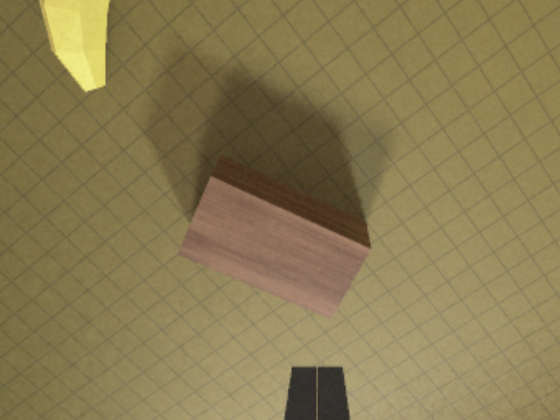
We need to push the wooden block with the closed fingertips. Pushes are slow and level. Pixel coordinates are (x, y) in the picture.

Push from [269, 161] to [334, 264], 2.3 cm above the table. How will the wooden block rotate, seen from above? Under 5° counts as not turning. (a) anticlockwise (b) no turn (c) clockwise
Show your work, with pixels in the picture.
In the picture, it goes mostly down.
The center of mass is at [276, 237]. Projected to the push's height, it's at [275, 241].
The push's line passes right of the center of mass.
Pushing down, right of the center of mass, turns it clockwise.
Answer: c
